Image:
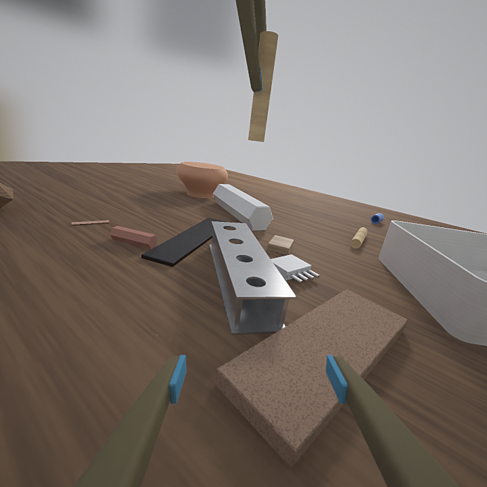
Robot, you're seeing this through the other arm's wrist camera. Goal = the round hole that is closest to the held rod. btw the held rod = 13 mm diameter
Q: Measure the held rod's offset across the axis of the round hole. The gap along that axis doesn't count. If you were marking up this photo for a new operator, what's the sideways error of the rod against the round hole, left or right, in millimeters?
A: Right, 5 mm
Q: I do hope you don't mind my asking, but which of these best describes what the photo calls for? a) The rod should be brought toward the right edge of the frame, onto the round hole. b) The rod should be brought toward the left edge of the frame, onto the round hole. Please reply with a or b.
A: b
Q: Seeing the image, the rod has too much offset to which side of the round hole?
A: The right
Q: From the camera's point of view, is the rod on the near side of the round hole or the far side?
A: The far side.
